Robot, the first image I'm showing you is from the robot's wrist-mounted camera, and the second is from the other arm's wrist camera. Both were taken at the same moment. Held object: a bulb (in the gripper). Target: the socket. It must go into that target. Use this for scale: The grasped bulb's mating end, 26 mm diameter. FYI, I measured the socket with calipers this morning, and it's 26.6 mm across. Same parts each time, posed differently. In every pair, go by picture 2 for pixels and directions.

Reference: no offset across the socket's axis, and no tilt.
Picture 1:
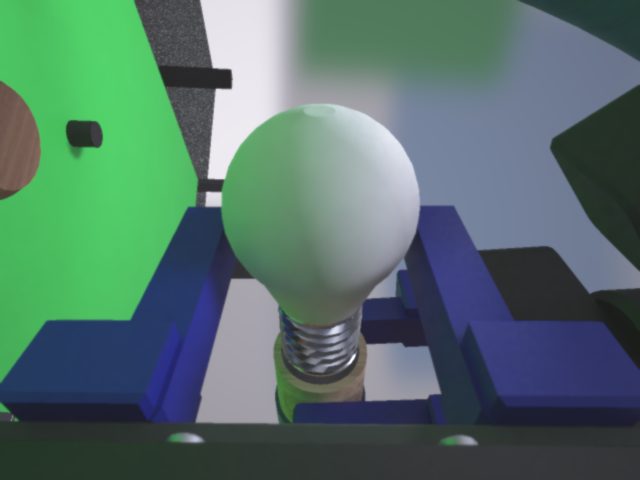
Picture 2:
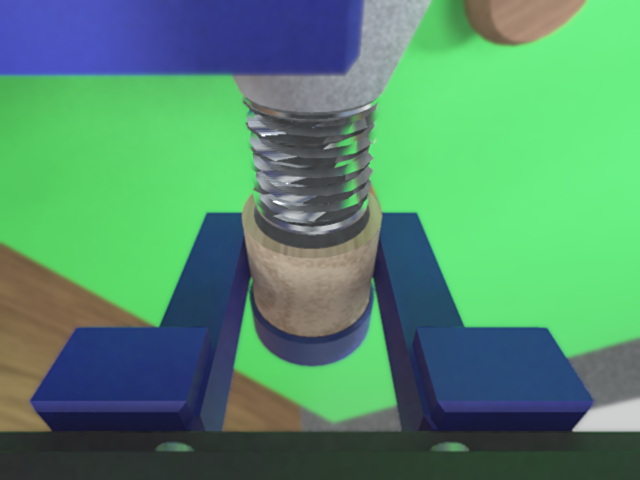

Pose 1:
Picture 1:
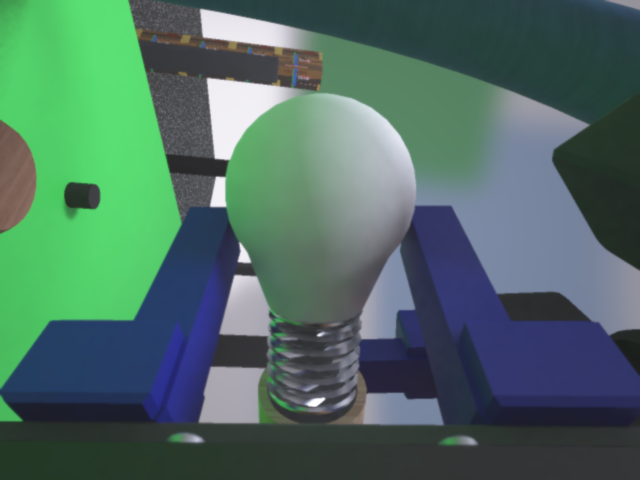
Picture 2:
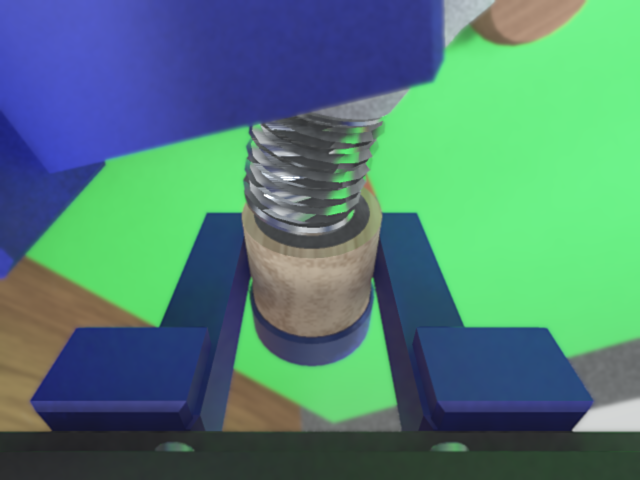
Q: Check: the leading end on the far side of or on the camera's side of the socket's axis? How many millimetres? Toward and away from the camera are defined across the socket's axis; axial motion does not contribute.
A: 0.2 mm to the far side
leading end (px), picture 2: (299, 200)
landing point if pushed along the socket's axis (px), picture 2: (299, 209)

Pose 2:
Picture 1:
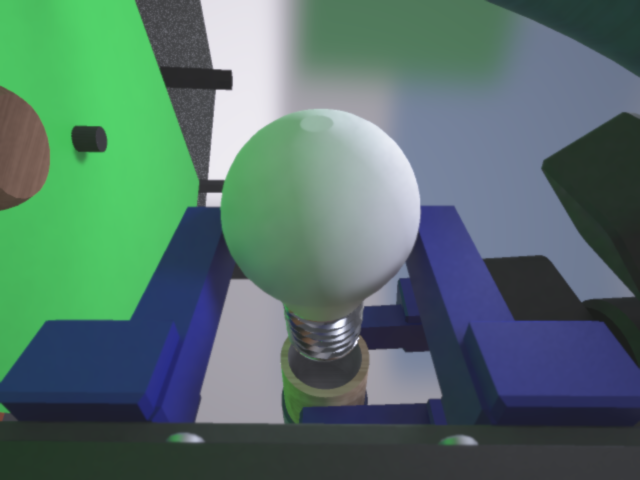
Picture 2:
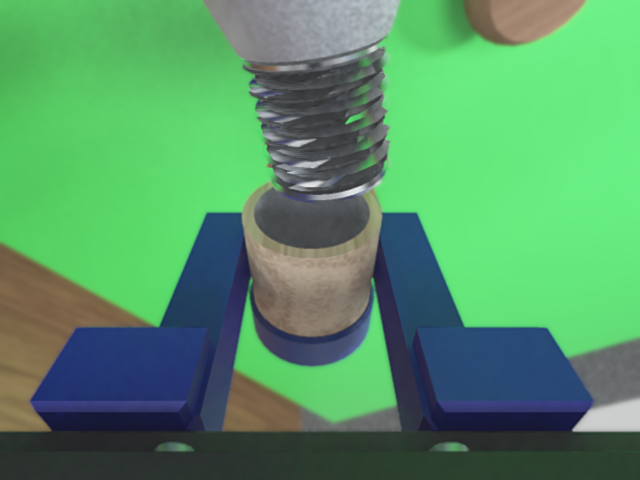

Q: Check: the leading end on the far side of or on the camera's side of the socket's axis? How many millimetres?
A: 0.4 mm to the far side
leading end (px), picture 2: (329, 171)
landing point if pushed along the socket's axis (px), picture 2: (327, 208)
